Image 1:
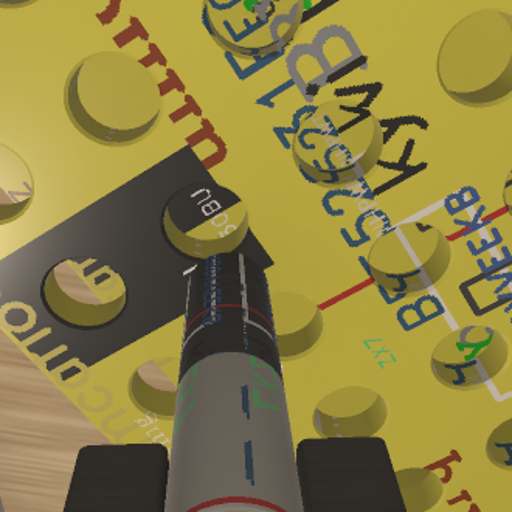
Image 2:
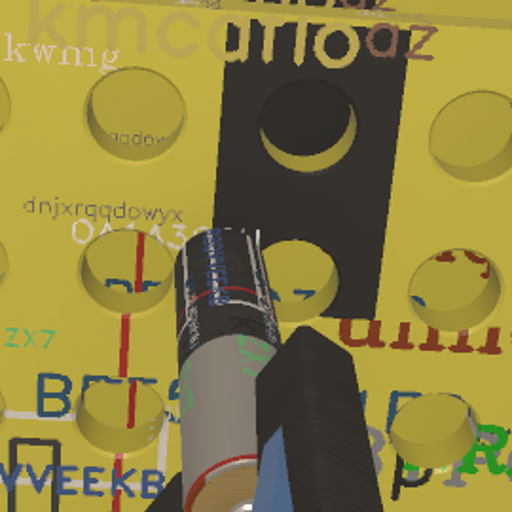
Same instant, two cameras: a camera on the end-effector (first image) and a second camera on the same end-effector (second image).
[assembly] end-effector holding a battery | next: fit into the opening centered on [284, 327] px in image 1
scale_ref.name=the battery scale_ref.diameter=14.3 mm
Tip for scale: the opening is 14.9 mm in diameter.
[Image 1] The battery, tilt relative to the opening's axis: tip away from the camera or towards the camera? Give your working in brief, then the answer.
Tip at (228, 287)
30 mm back along its center line: (231, 410)
If it were straight, that would be at (231, 425)
The difference has a component of 14.8 px towards the camera
At about 5.95 px/mm, that's 14.8 / 5.95 = 2.5 mm
Its rear end leans asin(2.5 / 30) = 5° that way, so its tip points away from the camera
Final answer: Away

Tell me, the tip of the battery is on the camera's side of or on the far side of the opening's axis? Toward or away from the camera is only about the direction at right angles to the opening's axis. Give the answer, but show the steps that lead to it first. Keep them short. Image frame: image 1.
Image 1: tip at (228, 287), opening at (284, 327)
Image 2: tip at (219, 266), opening at (126, 274)
Let g be the gap along the axis, d the offset away from image 1's camera, and s the offset to the right in image 1
s ≈ -9.6 mm
In image 1 it looks -8.1 mm out along the axis: 0.63 g + 0.77 d + 0.05 s = -8.1
In image 2 it looks 14.1 mm across the axis (right is positive): -0.94 d - 0.34 s = 14.1
Solving: g = 2.0 mm, d = -11.5 mm
Final answer: Camera's side

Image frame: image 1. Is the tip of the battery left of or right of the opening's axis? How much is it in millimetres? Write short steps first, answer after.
Tip at (228, 287), opening at (284, 327)
Gap along the axis ≈ 1.9 mm
Pushed straight in, it lands at (227, 281)
Its miss has a component of 51.8 px left
Scale that way ≈ 5.4 px/mm
Offset = 51.8 / 5.4 = 9.6 mm
Final answer: Left, 9.6 mm

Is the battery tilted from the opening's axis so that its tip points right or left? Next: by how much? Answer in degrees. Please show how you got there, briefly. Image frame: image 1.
Tip at (228, 287)
30 mm back along its center line: (231, 410)
If it were straight, that would be at (231, 425)
The difference has a component of 1.9 px right
At about 7.78 px/mm, that's 1.9 / 7.78 = 0.2 mm
Its rear end leans asin(0.2 / 30) = 0° that way
Final answer: 0 degrees

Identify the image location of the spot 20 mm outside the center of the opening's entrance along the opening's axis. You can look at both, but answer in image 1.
(298, 412)

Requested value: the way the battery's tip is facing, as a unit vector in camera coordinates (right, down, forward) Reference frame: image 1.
[-0.02, -0.27, 0.96]

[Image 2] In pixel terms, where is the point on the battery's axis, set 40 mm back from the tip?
(242, 448)

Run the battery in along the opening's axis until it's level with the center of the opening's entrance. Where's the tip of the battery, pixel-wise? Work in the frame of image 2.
(219, 261)
